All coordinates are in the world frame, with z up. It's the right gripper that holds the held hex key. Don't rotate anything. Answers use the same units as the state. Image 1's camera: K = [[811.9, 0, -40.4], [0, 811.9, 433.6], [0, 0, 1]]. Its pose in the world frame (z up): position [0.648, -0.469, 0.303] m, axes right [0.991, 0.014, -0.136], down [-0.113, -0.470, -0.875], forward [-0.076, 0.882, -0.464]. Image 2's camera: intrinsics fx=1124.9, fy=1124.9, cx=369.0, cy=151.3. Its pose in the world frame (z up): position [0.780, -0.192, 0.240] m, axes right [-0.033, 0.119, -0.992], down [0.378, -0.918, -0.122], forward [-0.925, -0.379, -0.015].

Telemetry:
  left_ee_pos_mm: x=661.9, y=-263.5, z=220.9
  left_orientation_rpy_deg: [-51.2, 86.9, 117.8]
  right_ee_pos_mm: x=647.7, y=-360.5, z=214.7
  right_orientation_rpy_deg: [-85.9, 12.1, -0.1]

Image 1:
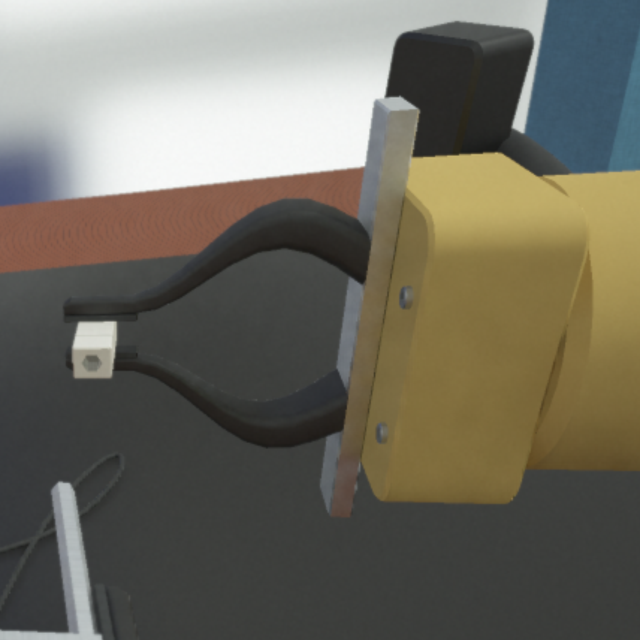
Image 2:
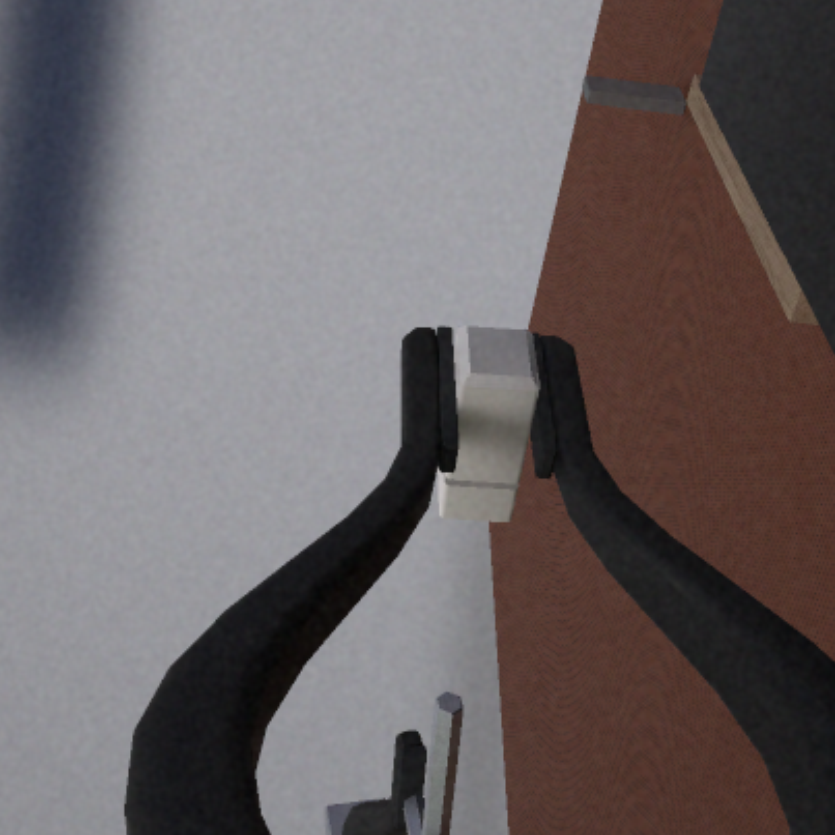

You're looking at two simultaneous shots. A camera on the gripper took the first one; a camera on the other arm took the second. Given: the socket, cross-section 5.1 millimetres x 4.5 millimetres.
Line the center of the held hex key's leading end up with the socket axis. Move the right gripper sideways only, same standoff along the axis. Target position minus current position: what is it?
x=1.8, y=-0.5, z=2.5
